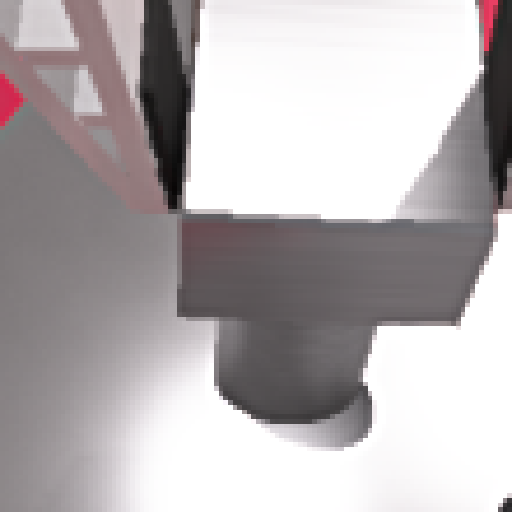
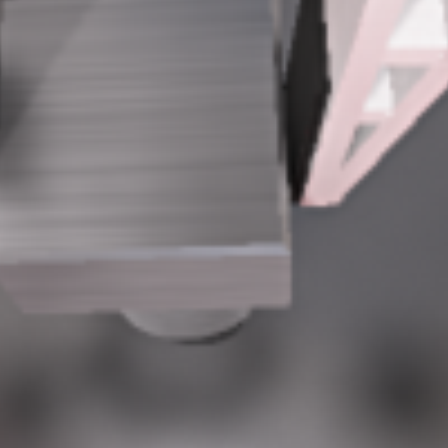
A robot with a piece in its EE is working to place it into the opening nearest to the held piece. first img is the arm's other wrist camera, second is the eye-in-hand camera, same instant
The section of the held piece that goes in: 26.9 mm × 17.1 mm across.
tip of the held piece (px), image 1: (287, 380)
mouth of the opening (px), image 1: (298, 391)
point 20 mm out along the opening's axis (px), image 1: (303, 343)
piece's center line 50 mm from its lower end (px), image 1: (312, 247)
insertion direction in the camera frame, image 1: [-0.06, 0.54, 0.84]
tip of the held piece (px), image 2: (186, 295)
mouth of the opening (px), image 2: (174, 287)
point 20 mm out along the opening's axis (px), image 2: (170, 259)
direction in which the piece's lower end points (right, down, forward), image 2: [0.10, 0.35, 0.93]
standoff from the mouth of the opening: 0.7 mm
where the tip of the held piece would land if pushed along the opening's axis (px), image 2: (186, 296)
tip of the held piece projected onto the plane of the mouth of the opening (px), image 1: (287, 381)
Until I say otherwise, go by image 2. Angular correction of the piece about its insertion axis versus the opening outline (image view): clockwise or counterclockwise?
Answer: clockwise
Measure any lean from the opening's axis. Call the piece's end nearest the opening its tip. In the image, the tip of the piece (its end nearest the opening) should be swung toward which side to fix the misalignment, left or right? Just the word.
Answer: left
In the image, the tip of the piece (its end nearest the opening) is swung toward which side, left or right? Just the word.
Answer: right
